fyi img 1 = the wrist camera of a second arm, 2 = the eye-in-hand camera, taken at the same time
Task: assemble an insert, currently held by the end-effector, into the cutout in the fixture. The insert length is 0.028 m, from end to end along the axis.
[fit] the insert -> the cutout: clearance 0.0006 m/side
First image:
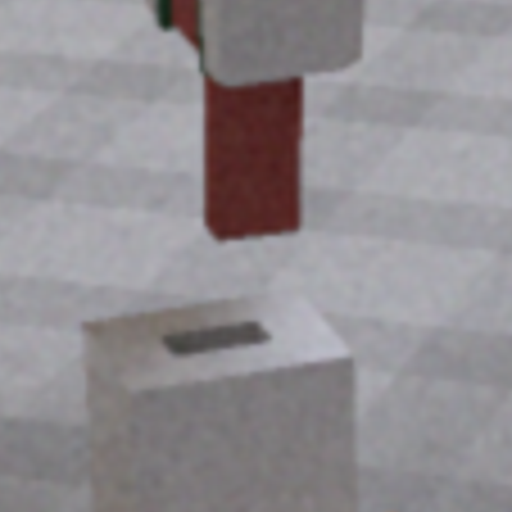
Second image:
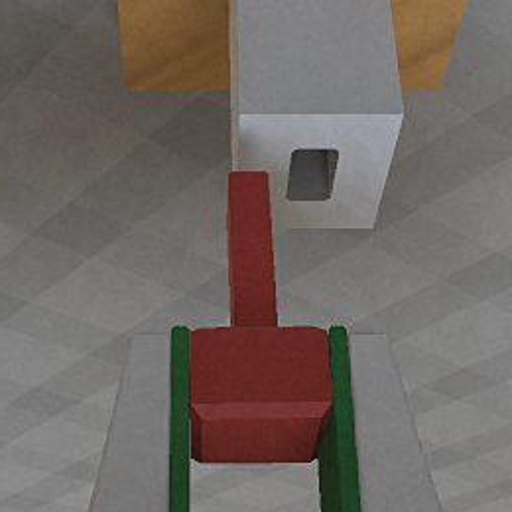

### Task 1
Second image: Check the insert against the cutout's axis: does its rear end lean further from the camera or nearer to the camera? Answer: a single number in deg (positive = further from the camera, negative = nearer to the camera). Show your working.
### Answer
If it were straight, the insert would be seen about 55° from end-on
It's seen about 53° from end-on
Its rear end leans 55 - 53 = 2° nearer to the camera, so its tip points further from the camera
Answer: -2

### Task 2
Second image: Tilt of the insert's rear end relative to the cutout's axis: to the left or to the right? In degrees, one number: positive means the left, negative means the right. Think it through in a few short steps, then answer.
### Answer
Tip at (246, 194)
20 mm back along its center line: (255, 366)
If it were straight, that would be at (251, 369)
The difference has a component of 3.7 px to the right
At about 10.68 px/mm, that's 3.7 / 10.68 = 0.3 mm
Its rear end leans asin(0.3 / 20) = 1° that way, so its tip points to the left
Answer: -1

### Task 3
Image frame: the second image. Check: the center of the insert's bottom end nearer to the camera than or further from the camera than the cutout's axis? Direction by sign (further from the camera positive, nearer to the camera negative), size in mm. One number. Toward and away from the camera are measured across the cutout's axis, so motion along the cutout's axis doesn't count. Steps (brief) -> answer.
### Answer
The second image: tip at (246, 194), cutout at (311, 175)
The first image: tip at (253, 231), cutout at (216, 338)
Let g be the gap along the axis, d the offset away from the second image's camera, and s the offset to the right in the second image
s ≈ -7.1 mm
In the second image it looks 1.4 mm out along the axis: 0.81 g + 0.58 d + 0.02 s = 1.4
In the first image it looks 4.0 mm across the axis (right is positive): -0.93 d + 0.37 s = 4.0
Solving: g = 7.0 mm, d = -7.1 mm
Answer: -7.1
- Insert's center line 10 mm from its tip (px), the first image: (253, 133)
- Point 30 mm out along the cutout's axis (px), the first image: (203, 37)
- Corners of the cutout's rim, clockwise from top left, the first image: (157, 336), (257, 320), (274, 341), (173, 357)
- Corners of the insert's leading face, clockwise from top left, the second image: (232, 170), (263, 170), (259, 216), (230, 216)
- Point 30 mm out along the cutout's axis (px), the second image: (328, 425)
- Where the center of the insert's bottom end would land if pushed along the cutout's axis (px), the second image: (245, 140)
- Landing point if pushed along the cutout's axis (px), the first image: (255, 298)
